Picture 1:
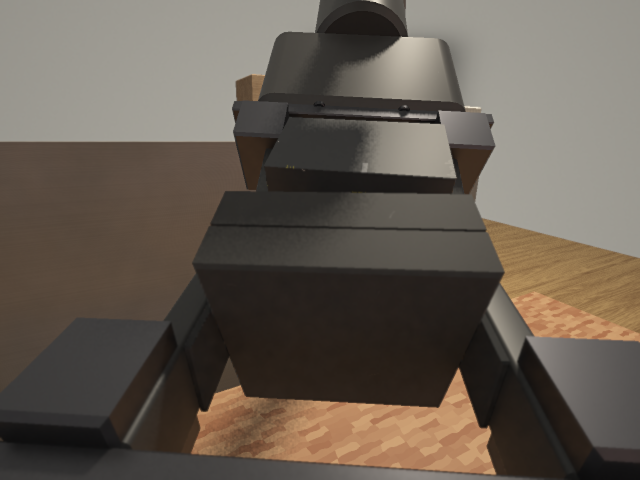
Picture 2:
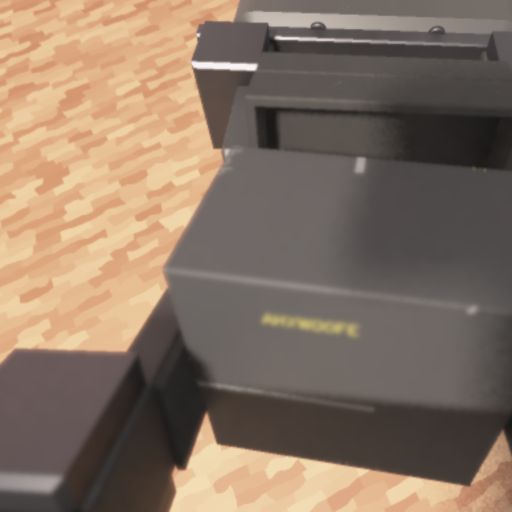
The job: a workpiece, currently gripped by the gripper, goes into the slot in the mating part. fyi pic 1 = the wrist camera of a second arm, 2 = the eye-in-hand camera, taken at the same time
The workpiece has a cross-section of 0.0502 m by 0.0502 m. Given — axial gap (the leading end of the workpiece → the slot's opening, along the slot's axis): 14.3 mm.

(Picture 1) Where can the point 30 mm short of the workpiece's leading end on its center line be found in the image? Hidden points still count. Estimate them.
(360, 187)
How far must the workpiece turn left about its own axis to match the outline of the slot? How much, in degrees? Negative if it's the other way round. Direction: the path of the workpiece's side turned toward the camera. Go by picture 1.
0.4
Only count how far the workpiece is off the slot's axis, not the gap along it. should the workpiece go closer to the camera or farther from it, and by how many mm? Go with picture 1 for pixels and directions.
closer to the camera, 1.2 mm
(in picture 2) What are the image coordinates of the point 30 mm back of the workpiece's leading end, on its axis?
(346, 390)
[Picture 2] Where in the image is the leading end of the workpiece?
(362, 262)
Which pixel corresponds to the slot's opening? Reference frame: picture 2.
(373, 216)
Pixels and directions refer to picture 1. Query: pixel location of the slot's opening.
(343, 273)
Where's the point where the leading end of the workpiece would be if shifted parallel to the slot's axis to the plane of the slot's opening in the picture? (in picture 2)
(362, 219)
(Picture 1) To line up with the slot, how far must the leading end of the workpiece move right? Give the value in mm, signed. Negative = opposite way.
-2.6
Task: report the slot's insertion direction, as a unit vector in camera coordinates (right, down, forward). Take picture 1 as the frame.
[-0.07, 0.68, -0.73]
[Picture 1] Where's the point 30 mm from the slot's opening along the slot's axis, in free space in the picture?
(345, 208)
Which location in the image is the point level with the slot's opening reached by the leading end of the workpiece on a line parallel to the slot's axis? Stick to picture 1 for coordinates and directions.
(352, 276)
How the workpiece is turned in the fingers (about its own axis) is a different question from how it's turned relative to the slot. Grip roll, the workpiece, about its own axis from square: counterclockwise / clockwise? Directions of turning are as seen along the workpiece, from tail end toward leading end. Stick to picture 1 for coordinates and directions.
Clockwise
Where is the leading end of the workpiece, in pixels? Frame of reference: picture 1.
(352, 242)
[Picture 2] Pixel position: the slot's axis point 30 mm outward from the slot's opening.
(377, 319)
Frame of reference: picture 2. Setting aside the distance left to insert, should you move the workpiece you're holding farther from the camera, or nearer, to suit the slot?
Nearer
